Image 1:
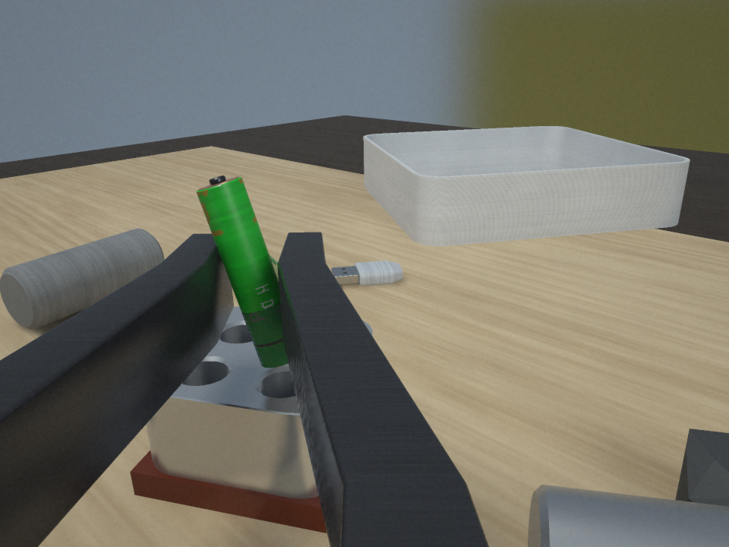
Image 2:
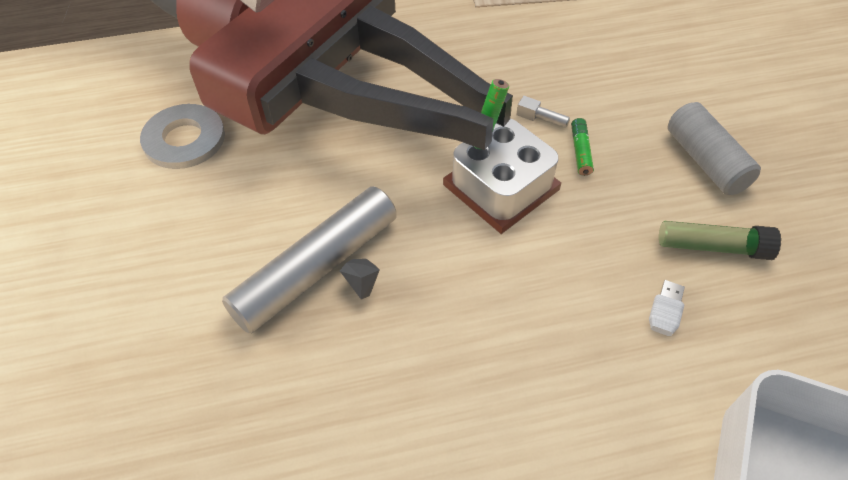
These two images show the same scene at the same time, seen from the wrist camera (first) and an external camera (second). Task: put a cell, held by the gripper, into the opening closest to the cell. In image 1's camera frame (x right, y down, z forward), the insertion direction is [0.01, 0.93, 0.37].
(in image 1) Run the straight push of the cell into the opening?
Not yet. Tilt the cell's upper end 15° right and 8° towards the camera, pivoting on its tip. Then guide it straight in.
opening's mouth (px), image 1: (284, 381)
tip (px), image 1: (282, 358)
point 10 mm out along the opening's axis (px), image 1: (281, 345)
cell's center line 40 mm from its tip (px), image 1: (224, 200)
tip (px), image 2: (478, 144)
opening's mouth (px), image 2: (478, 151)
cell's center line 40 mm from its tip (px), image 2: (498, 89)
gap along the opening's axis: 6.5 mm
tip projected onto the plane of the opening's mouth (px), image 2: (478, 151)
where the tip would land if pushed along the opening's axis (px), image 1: (284, 381)
